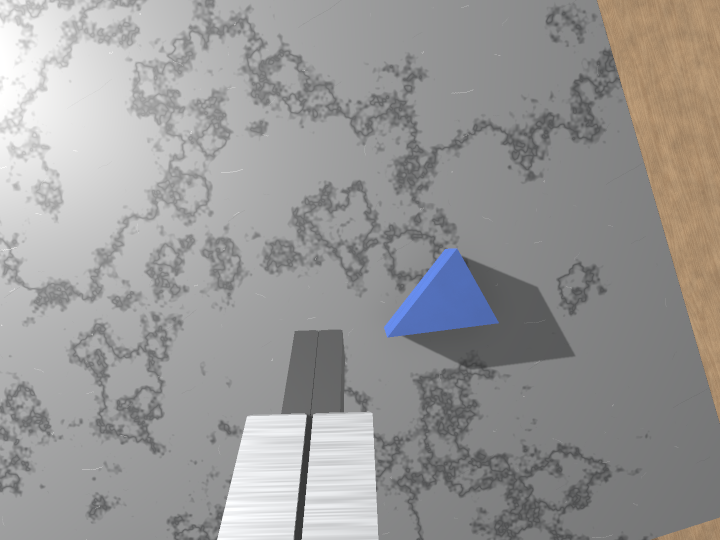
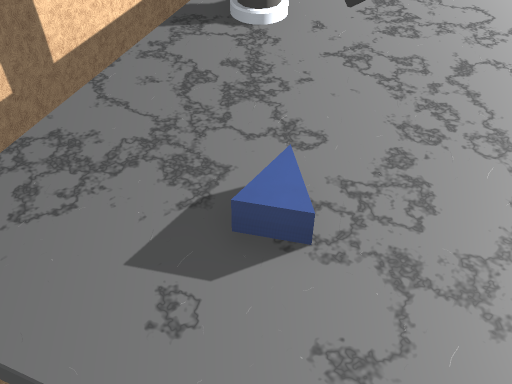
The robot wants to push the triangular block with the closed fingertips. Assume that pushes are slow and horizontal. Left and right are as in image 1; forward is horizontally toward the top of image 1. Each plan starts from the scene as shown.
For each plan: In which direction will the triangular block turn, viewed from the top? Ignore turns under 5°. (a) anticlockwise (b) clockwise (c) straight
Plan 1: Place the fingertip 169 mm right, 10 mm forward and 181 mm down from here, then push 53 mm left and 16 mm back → b
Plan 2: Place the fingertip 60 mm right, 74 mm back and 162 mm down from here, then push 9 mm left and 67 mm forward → b
